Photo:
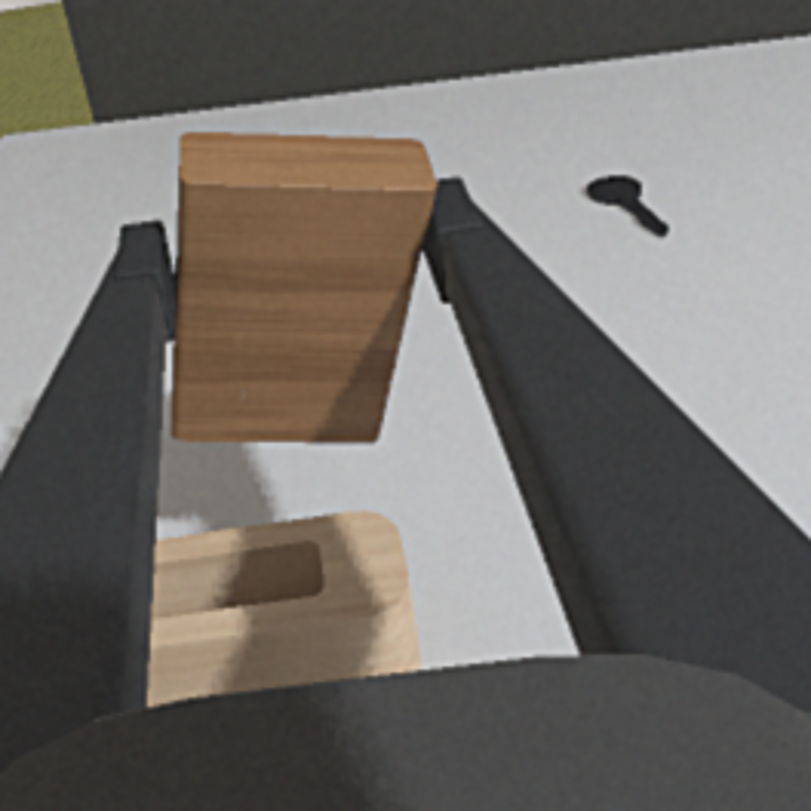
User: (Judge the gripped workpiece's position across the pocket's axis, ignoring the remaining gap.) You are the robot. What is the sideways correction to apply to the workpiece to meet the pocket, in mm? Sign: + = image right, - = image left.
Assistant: -16.6 mm
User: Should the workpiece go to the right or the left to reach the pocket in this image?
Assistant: The left
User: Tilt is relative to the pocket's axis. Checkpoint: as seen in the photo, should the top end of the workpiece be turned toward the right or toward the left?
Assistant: left
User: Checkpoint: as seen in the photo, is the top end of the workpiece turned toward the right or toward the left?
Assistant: right
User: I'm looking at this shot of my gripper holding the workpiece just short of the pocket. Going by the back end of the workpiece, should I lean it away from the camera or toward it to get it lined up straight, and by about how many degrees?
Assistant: Away from the camera, 15°
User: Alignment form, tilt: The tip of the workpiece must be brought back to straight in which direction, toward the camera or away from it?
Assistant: The tip must be brought back 15° toward the camera.
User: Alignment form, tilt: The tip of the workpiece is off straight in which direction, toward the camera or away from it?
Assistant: The tip is off straight by 15° away from the camera.
